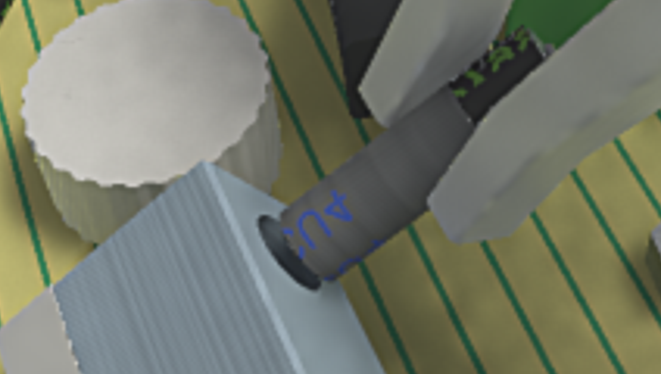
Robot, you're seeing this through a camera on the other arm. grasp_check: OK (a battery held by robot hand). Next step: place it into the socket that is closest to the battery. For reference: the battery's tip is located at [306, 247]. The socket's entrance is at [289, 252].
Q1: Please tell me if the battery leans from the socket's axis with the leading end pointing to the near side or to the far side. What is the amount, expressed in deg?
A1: Near side, 1°
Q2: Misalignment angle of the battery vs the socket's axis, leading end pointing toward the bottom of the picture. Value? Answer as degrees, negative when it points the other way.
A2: -1
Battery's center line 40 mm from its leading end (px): [501, 98]
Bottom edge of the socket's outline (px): [318, 289]
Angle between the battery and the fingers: 32°
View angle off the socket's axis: 71°
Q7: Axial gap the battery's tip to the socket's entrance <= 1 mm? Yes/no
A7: No
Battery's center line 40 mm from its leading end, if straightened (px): [499, 96]
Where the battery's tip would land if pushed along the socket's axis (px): [291, 259]
